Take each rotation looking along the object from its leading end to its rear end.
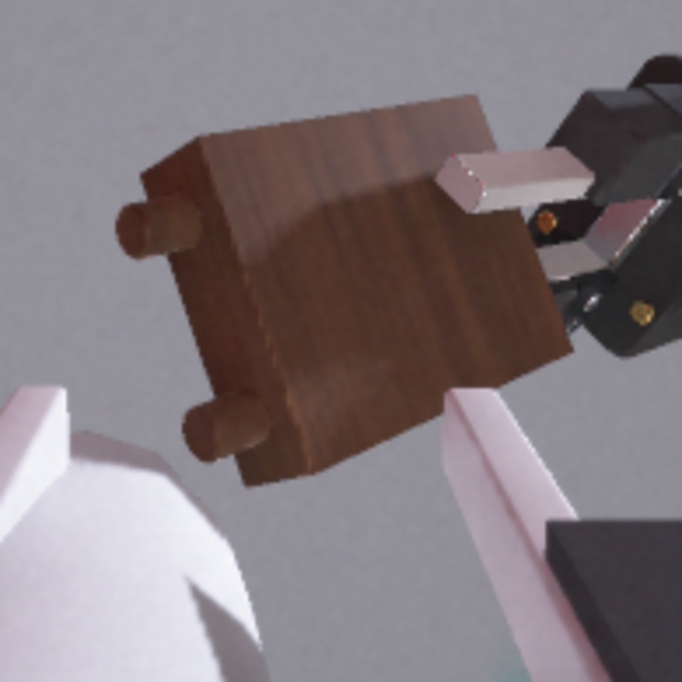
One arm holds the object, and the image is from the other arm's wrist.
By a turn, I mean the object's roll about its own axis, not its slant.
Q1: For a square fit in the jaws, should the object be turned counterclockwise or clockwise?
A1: Counterclockwise
